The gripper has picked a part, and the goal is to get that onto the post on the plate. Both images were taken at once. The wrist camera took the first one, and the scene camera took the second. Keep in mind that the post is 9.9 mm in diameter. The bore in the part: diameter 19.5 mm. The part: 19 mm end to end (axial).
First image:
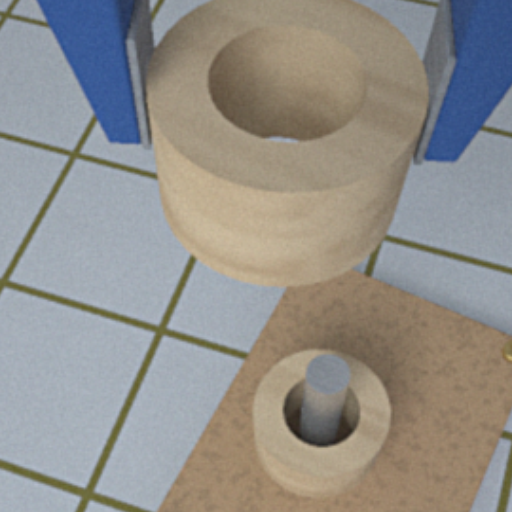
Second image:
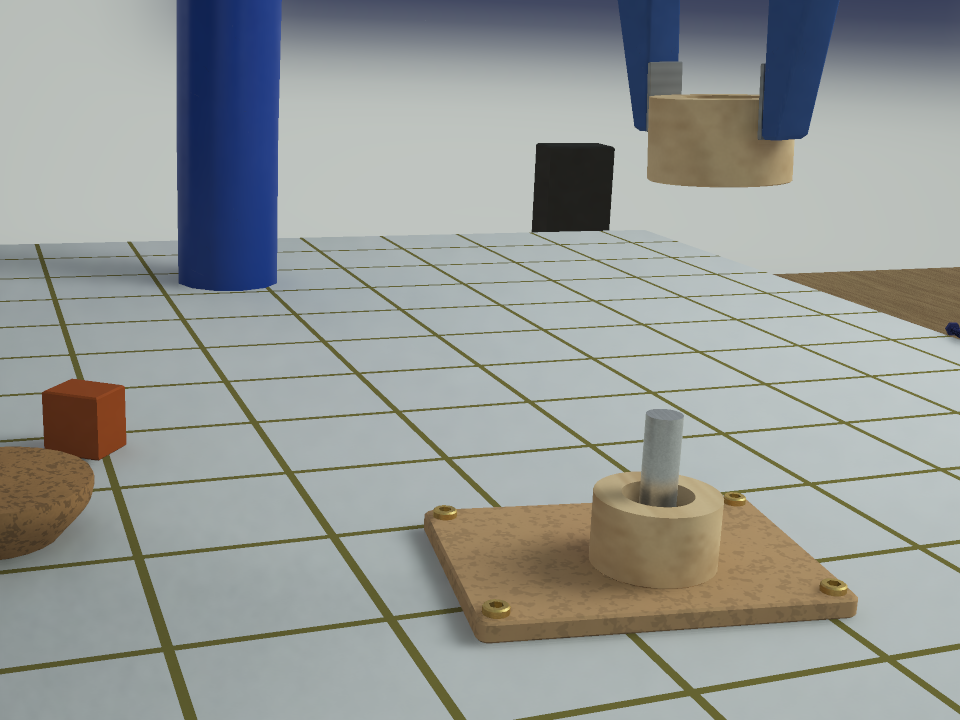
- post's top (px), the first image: (327, 373)
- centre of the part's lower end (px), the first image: (278, 188)
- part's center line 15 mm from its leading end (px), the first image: (285, 109)
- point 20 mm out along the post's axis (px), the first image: (335, 331)
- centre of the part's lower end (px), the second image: (719, 179)
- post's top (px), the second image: (664, 414)
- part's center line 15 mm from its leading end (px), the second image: (721, 116)
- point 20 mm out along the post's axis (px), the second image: (671, 339)
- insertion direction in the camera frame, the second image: [-0.04, 0.96, 0.26]
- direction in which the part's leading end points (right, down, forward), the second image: [0.00, 0.97, 0.24]
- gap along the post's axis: 62.3 mm
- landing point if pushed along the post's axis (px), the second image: (696, 427)
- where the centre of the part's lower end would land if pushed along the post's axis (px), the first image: (275, 369)

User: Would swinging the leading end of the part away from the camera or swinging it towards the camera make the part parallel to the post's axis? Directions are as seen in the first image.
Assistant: away

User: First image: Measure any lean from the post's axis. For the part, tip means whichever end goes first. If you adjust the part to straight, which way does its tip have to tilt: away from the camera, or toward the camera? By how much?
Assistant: Away from the camera, 2 degrees

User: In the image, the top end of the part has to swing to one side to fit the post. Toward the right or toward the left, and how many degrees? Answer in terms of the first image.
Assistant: Toward the left, 3°

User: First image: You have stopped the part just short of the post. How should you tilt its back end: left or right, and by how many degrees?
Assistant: Left, 3°

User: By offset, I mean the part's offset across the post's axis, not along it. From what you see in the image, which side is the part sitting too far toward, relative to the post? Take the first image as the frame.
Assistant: The left
